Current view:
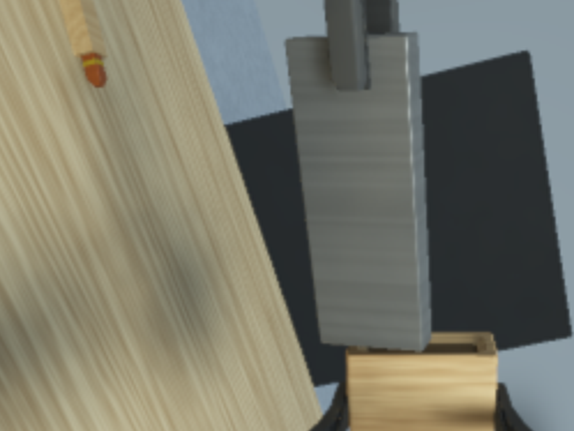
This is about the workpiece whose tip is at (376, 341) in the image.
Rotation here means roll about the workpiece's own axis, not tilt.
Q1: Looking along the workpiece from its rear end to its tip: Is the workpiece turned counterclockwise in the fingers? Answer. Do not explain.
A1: Yes

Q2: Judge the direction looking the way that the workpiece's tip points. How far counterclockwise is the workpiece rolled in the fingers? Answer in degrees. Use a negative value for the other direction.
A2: +11

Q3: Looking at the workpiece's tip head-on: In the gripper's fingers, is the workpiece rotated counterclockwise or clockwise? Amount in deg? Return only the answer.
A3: Clockwise, 11 degrees
